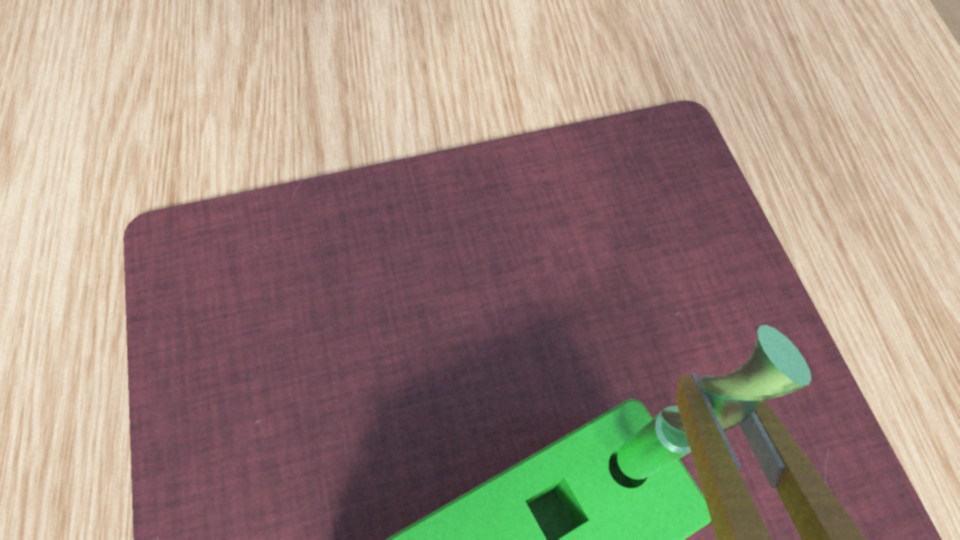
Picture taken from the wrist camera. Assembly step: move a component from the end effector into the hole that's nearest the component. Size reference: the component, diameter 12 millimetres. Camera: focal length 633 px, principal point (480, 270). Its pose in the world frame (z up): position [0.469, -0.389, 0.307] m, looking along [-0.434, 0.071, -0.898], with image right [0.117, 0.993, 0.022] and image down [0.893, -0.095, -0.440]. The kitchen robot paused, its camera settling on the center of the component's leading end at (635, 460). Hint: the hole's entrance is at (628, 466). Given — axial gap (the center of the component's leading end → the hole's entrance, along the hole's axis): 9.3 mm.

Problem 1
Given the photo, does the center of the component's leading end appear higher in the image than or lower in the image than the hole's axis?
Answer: Higher
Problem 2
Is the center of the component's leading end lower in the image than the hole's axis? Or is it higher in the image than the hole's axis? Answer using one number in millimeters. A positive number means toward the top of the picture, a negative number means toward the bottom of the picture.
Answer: +0.6
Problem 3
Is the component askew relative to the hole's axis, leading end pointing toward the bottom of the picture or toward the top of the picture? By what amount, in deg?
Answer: 0 degrees
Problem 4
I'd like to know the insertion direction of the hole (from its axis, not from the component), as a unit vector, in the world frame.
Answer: [0.00, 0.00, -1.00]
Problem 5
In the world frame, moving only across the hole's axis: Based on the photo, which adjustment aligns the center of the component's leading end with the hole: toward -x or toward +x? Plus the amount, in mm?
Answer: +x, 0.6 mm
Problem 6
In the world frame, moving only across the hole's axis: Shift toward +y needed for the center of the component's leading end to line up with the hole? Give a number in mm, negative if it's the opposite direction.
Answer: -0.1
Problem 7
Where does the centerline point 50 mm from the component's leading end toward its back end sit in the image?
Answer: (683, 425)
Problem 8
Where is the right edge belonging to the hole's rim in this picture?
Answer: (649, 467)
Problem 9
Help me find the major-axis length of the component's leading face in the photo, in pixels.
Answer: 32 px
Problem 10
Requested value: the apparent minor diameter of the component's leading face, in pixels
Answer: 29 px
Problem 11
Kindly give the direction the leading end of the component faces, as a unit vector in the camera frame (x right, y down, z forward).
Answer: [-0.02, 0.44, 0.90]
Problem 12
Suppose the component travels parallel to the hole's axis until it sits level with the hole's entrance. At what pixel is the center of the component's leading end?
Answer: (628, 465)
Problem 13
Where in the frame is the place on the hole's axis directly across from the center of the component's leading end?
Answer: (635, 462)
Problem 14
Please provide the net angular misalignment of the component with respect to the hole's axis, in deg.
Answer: 0 degrees
